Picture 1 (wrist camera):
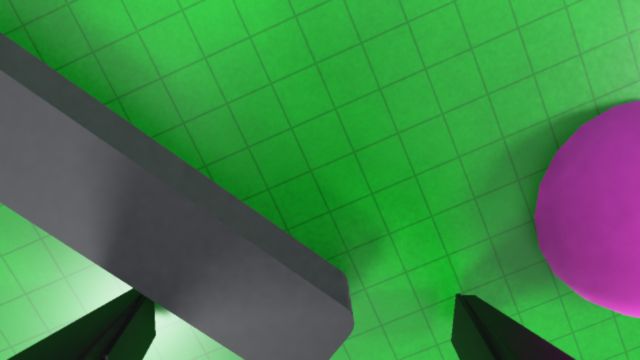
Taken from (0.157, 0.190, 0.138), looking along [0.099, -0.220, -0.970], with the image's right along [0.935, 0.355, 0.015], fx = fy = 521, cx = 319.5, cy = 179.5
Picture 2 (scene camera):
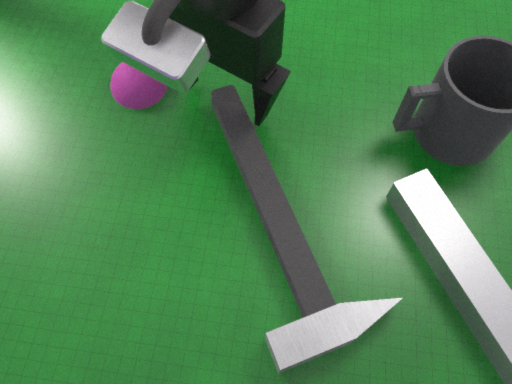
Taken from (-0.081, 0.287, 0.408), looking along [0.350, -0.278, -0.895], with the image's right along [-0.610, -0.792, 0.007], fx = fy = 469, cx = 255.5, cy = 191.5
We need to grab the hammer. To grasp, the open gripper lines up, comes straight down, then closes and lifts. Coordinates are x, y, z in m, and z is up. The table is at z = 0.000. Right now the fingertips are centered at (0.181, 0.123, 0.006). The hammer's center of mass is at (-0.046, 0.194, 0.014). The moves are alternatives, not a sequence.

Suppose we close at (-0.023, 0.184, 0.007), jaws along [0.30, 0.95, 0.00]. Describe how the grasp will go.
It's held firmly, and lifts cleanly.

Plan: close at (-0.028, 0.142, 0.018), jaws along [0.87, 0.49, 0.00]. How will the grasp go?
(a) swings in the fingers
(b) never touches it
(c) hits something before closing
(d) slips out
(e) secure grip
c

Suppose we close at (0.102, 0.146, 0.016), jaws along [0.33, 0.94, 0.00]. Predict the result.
It swings in the fingers, since they grip too far from its center of mass.

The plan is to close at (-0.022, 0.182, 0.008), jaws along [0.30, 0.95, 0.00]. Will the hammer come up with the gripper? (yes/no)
yes

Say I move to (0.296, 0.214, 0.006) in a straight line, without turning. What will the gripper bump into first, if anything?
The hammer

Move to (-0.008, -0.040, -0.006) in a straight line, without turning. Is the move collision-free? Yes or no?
No

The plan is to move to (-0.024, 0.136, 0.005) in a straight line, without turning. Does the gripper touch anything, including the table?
Yes.
